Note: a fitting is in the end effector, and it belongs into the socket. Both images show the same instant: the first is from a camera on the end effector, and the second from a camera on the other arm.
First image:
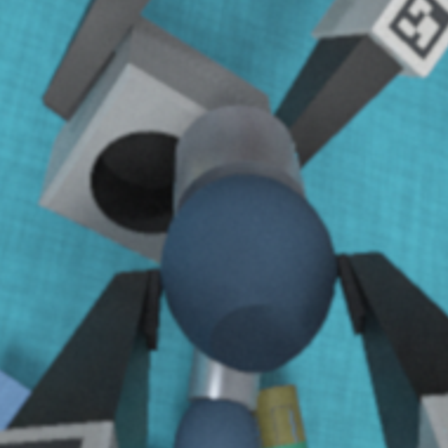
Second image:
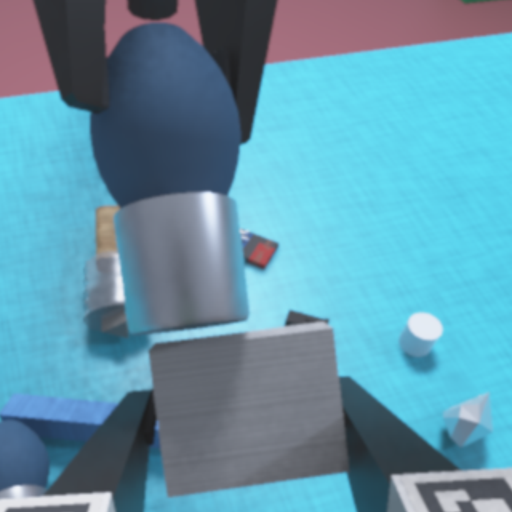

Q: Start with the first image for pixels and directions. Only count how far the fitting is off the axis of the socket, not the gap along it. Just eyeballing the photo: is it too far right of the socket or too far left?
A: It's too far right.

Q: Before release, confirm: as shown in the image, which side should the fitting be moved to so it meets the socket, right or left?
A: Left

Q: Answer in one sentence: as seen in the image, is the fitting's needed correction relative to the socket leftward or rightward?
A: Its needed correction is leftward.

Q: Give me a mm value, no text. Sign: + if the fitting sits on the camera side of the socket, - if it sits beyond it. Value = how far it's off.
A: 7.2

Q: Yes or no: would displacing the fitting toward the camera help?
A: No
